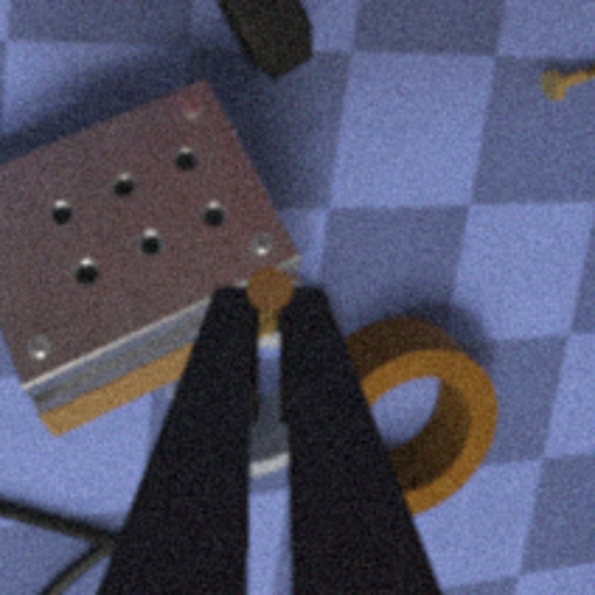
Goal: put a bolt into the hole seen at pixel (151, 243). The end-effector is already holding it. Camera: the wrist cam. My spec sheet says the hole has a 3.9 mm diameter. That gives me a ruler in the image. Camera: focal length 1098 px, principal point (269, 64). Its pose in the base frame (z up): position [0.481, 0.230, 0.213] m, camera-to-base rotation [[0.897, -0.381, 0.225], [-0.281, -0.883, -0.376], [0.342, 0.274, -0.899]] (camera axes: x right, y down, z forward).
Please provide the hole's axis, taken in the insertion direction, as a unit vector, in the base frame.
[0.00, -0.77, -0.64]

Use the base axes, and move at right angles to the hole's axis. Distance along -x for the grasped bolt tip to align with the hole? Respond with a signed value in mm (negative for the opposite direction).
11

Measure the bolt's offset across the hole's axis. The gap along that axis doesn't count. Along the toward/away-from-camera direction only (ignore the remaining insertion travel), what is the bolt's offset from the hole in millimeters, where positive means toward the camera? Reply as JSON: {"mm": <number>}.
{"mm": 21}

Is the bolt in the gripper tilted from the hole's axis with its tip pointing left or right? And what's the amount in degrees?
0°
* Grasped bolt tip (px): (268, 328)
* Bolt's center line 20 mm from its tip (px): (269, 289)
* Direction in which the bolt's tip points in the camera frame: [-0.01, 0.50, 0.86]
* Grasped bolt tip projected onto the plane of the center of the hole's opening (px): (268, 340)
